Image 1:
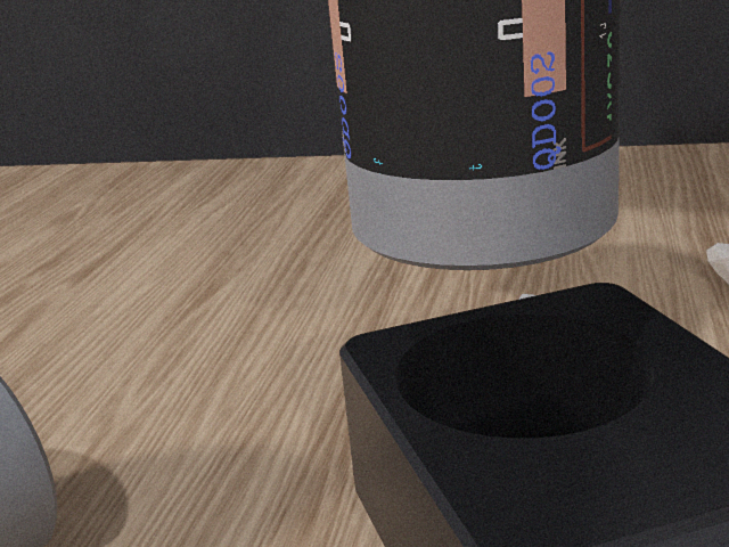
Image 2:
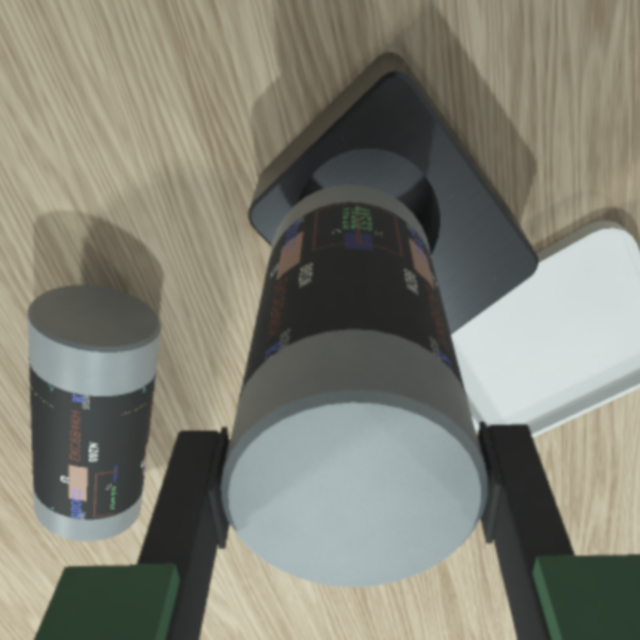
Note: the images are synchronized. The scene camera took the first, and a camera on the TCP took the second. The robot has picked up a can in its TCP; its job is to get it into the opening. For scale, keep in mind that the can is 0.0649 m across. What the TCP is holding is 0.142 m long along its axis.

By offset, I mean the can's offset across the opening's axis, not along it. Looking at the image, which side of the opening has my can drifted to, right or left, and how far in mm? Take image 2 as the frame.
Left, 8.4 mm
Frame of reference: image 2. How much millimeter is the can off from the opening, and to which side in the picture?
8.4 mm to the left
